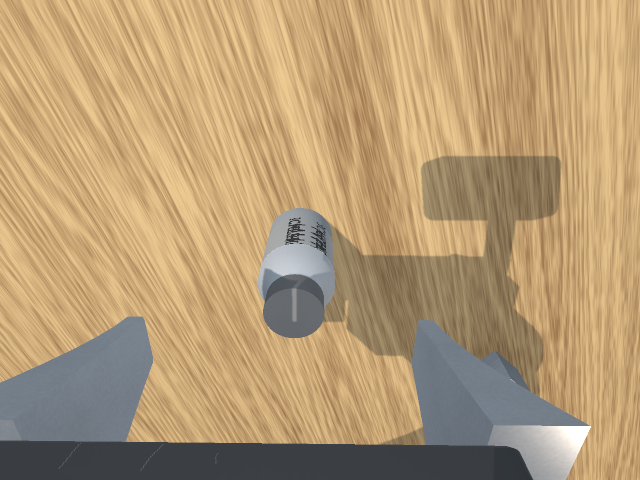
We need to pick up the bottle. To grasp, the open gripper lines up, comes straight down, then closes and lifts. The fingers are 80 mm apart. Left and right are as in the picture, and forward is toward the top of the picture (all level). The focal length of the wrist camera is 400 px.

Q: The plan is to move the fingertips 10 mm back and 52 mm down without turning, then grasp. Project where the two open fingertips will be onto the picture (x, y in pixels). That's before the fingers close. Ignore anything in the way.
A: (200, 276) and (386, 278)

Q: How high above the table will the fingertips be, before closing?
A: 82 mm

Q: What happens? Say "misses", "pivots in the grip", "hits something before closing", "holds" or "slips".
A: misses

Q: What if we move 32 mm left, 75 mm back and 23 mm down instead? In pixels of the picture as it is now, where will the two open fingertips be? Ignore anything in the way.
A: (129, 437) and (313, 439)

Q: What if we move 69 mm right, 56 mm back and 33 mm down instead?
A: (361, 388) and (543, 390)

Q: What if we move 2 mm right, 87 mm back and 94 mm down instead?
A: (239, 346) and (370, 348)

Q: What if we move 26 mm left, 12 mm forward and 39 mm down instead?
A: (113, 243) and (326, 246)

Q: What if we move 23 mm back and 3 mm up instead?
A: (159, 399) and (409, 402)

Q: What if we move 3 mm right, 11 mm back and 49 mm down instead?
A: (204, 282) and (393, 285)

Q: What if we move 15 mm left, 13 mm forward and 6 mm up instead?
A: (76, 317) and (369, 321)

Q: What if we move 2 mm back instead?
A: (151, 342) and (415, 346)
